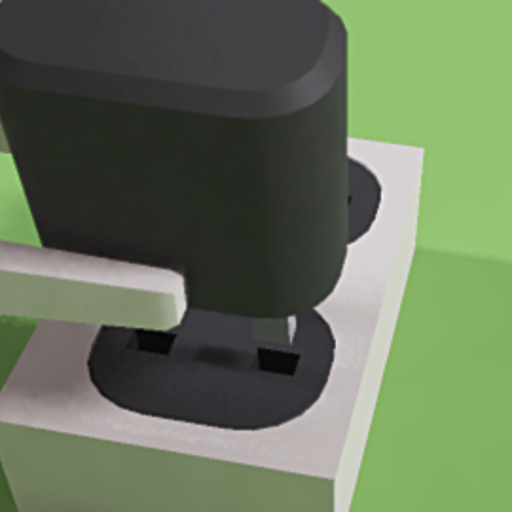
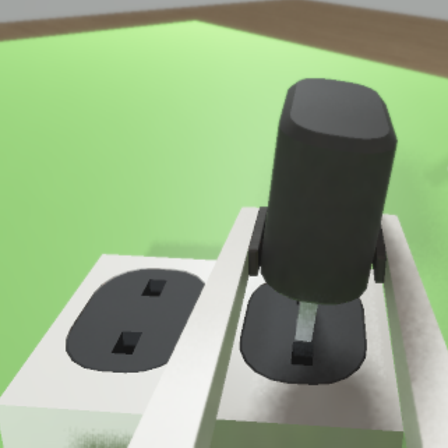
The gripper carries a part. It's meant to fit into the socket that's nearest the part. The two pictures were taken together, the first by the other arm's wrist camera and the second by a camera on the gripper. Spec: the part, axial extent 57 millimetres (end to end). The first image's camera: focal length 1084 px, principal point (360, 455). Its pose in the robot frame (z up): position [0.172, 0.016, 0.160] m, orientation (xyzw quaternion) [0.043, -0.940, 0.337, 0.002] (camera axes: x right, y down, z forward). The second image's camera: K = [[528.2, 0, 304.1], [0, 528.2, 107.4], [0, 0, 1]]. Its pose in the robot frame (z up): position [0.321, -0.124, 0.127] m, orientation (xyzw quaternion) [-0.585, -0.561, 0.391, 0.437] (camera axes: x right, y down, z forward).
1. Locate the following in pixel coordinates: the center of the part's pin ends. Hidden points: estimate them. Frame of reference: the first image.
(210, 324)
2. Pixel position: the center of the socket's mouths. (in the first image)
(213, 351)
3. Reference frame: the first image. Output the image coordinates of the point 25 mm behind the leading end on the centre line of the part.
(192, 214)
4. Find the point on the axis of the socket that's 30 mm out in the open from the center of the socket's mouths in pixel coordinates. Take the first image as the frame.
(198, 209)
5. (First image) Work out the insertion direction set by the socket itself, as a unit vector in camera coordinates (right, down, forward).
[-0.03, 0.63, 0.77]
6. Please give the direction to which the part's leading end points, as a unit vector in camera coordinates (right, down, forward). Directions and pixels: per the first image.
[-0.01, 0.55, 0.83]
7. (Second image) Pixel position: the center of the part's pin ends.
(305, 303)
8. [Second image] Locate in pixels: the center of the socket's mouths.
(304, 323)
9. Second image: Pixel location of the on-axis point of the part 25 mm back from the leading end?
(318, 222)
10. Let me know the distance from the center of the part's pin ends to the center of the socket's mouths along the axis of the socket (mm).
6.3
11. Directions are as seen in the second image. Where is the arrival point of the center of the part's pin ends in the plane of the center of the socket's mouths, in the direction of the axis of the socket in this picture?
(304, 322)
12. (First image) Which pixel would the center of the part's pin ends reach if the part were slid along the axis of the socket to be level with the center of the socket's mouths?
(213, 351)
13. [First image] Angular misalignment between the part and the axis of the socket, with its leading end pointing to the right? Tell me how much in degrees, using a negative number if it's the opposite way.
2
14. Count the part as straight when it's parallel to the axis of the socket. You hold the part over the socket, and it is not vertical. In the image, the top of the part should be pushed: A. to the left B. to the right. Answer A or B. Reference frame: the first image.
B
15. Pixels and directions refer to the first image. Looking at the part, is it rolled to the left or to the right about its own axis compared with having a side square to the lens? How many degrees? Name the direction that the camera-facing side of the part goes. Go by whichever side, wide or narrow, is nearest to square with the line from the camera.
23 degrees left
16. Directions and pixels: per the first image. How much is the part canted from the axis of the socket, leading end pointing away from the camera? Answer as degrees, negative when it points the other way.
6
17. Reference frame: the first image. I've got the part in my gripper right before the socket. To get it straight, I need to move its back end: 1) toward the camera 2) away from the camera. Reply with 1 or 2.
2
